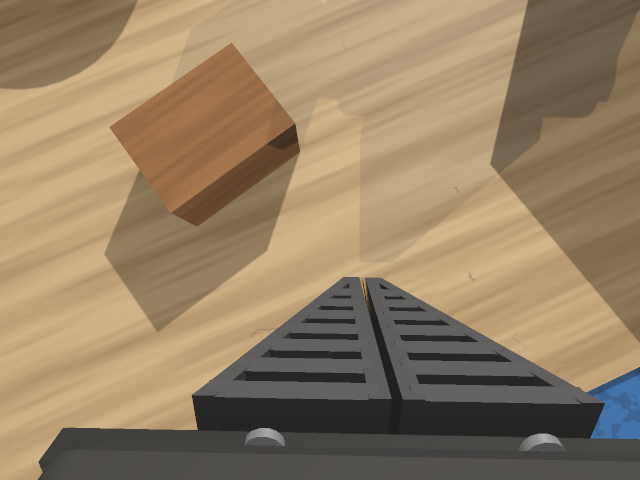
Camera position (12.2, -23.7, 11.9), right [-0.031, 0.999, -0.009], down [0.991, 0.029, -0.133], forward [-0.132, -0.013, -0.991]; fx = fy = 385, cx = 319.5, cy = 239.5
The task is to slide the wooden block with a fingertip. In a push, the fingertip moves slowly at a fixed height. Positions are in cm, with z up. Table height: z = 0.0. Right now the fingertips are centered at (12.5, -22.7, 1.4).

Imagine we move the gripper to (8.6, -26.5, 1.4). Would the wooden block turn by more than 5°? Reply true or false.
false

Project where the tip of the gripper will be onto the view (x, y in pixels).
(230, 159)

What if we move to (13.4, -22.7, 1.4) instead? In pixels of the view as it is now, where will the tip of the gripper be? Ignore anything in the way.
(360, 337)
